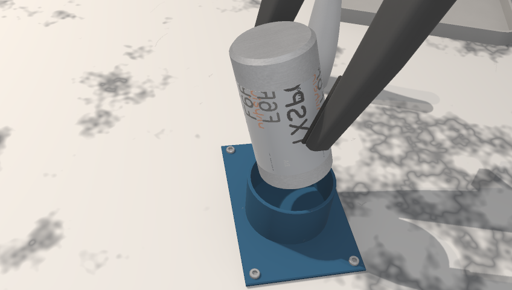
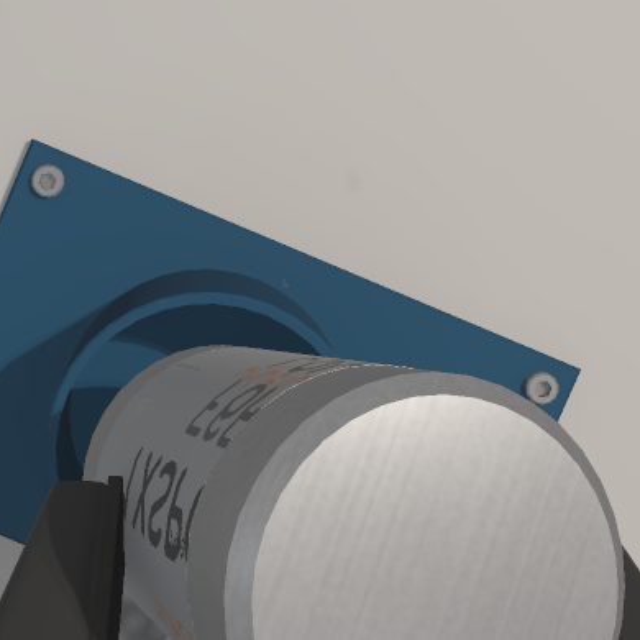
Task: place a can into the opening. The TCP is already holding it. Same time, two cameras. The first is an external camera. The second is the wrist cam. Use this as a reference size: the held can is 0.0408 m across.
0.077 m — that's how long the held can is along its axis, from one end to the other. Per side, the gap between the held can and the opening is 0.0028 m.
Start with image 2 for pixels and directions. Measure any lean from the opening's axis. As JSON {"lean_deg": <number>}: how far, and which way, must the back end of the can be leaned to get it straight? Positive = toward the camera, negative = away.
{"lean_deg": -7.0}
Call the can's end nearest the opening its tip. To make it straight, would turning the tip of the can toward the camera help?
Yes
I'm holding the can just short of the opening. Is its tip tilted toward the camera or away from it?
Away from the camera.
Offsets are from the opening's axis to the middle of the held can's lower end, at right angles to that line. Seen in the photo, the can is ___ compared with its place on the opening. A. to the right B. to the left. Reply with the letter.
A
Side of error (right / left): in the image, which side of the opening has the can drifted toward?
Right
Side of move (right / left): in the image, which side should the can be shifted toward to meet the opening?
Left
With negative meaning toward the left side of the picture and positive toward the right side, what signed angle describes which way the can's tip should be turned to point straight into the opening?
+14.9°
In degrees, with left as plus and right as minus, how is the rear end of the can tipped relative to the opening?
-14.9°
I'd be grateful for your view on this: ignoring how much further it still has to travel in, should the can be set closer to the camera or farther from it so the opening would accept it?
closer
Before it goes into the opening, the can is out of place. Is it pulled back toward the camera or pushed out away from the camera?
Pushed out
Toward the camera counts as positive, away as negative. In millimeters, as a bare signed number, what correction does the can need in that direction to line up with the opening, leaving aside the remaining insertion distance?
2.6
